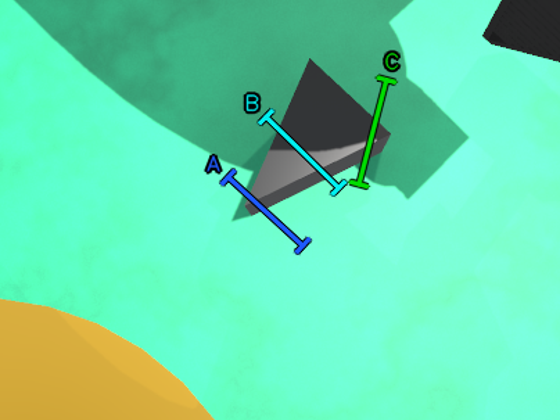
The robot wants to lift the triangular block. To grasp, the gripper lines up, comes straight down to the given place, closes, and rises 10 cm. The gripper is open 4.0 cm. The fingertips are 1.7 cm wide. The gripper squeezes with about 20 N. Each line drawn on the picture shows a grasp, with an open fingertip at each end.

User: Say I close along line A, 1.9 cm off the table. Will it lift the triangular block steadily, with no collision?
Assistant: Yes
